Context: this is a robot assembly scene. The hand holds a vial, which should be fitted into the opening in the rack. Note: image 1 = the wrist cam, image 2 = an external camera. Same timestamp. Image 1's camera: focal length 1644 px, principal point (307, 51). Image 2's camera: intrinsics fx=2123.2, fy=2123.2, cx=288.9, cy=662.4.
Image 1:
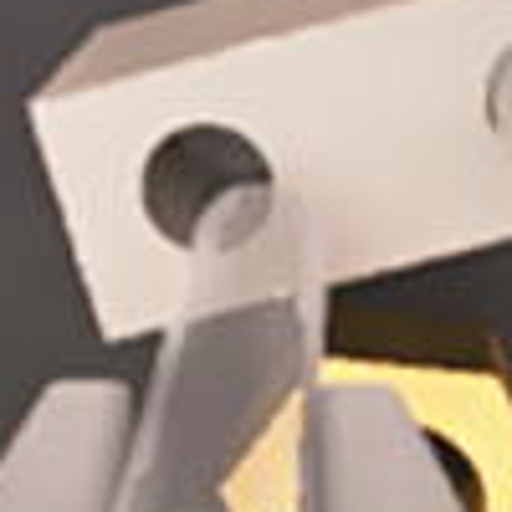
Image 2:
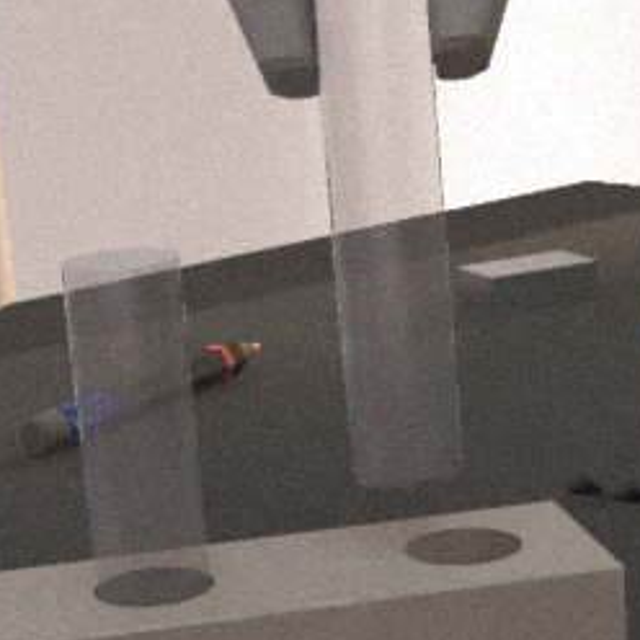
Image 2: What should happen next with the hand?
Move the vial 6.2 mm to the right and 3.7 mm nearer to the camera. Then slide it straight in.
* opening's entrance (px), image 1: (207, 188)
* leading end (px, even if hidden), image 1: (260, 244)
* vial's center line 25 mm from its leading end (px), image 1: (246, 332)
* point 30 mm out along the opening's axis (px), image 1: (172, 281)
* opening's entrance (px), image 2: (463, 546)
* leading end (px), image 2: (408, 474)
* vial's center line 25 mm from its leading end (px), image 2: (392, 274)
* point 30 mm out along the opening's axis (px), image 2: (451, 305)
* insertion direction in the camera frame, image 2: [0.08, 0.93, 0.36]
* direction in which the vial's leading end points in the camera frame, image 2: [0.10, 0.93, 0.36]
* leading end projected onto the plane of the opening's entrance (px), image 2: (412, 539)
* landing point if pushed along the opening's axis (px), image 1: (266, 219)

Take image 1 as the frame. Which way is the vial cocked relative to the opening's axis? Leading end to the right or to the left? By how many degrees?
1° left
